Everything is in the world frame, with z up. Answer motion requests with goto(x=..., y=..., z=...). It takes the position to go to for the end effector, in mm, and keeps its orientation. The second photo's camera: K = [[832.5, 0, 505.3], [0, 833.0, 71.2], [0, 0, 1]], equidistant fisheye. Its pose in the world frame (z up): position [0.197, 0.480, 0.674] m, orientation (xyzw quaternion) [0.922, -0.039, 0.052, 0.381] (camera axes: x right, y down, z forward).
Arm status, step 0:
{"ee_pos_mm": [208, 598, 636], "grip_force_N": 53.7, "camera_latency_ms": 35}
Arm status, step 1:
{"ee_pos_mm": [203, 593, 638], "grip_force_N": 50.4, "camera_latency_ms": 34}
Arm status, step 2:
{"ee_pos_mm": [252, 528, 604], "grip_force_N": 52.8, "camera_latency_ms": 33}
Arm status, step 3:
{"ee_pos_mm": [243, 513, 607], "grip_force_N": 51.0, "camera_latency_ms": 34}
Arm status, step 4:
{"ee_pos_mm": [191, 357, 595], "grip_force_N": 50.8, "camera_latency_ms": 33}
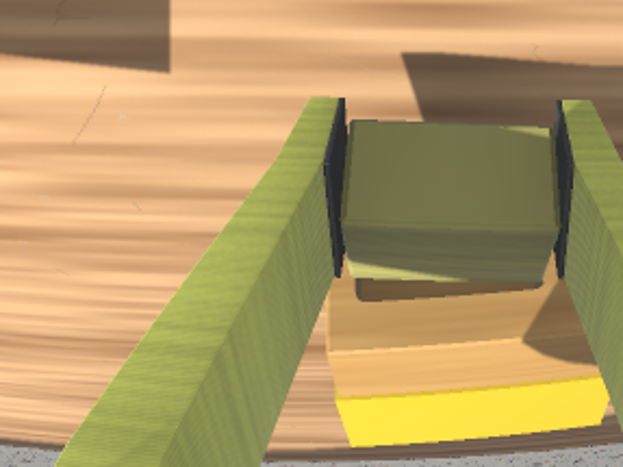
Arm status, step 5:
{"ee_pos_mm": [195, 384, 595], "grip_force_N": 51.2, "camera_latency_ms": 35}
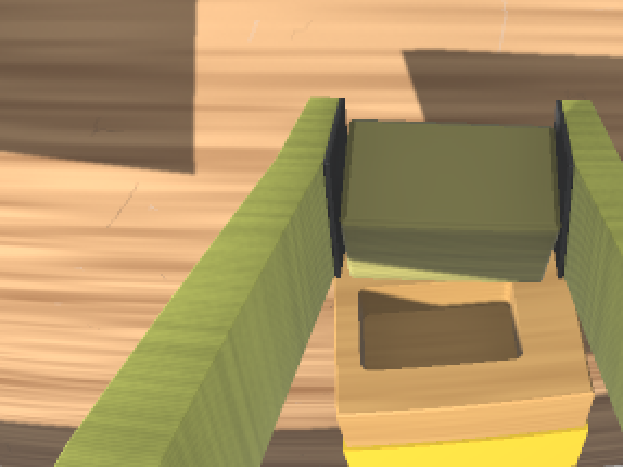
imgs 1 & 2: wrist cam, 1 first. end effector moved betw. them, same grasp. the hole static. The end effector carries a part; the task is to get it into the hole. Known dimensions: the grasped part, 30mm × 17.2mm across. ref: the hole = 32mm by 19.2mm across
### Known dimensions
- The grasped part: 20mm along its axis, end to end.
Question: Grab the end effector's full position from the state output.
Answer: [195, 384, 595]
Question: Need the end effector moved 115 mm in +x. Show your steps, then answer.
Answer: Now at [195, 384, 595]
Move by [115, 0, 0]
x: 195 + 115 = 310
y: 384 + 0 = 384
z: 595 + 0 = 595
=> goto(x=310, y=384, z=595)
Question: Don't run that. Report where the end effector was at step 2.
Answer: [252, 528, 604]
